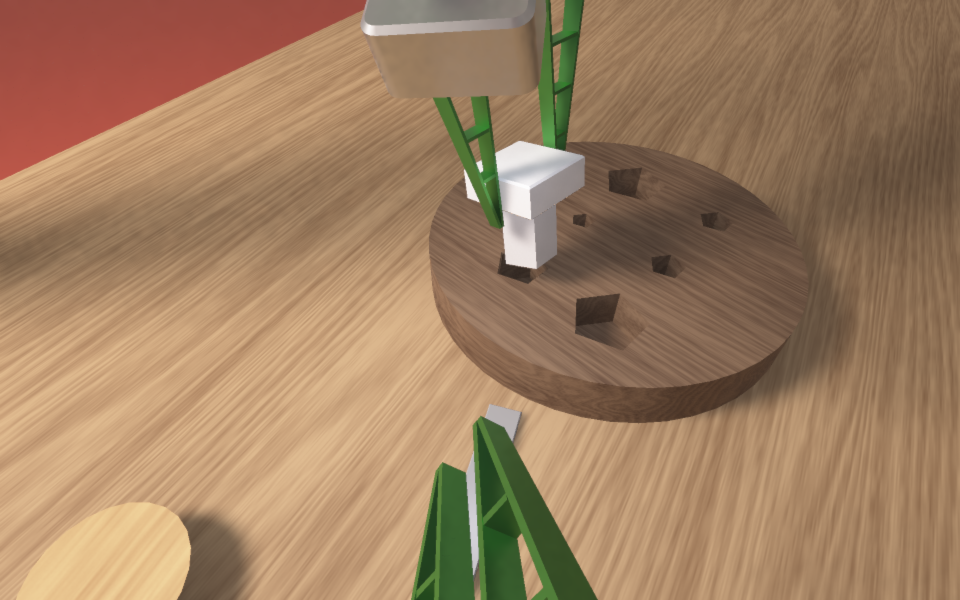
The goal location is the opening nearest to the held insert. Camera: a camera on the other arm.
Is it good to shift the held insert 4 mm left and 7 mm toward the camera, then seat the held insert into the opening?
No. That move goes the wrong way. Tilt the held insert's top 7° right and 9° toward the camera, pivoting on its tip. Move the held insert 4 mm left and 7 mm away from the camera. Then slide it straight in.

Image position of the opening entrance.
(522, 264)

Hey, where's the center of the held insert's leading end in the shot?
(529, 256)

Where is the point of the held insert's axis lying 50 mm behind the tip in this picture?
(524, 171)

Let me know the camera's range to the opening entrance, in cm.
31.3 cm

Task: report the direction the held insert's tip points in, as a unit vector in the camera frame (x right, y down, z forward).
[0.11, 0.80, 0.60]

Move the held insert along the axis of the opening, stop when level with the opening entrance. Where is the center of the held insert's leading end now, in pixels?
(528, 273)
